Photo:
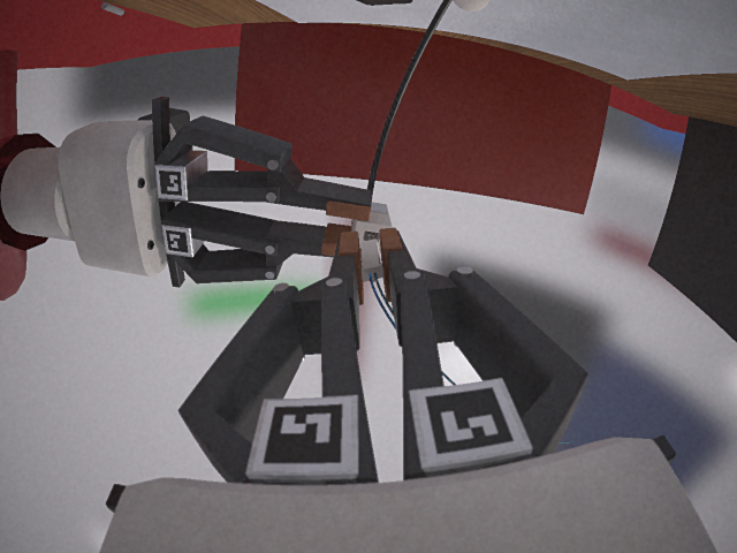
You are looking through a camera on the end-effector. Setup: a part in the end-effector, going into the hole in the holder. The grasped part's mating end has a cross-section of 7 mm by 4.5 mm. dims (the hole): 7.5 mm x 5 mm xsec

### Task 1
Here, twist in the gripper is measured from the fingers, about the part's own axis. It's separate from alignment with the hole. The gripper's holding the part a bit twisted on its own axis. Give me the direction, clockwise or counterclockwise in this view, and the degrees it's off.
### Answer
Counterclockwise, 9°

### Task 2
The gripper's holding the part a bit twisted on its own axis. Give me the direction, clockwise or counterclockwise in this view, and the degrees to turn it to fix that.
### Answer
Clockwise, 9°

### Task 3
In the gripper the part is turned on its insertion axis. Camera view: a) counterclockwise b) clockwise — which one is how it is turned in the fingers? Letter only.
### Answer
a

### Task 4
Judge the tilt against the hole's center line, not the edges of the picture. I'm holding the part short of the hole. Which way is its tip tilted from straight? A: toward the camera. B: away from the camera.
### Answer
B

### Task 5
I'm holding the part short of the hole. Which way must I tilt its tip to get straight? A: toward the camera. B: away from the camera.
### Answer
A

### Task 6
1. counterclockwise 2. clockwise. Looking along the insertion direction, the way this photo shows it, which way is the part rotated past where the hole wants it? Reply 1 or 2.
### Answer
1

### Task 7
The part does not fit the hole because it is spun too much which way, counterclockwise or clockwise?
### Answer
counterclockwise

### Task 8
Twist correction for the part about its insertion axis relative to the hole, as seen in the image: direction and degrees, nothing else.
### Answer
clockwise 25°

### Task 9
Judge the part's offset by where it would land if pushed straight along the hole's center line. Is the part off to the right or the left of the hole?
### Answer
It's off to the left.

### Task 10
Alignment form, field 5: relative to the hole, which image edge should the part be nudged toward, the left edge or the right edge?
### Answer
Right edge

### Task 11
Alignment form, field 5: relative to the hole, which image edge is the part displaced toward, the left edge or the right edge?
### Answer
Left edge
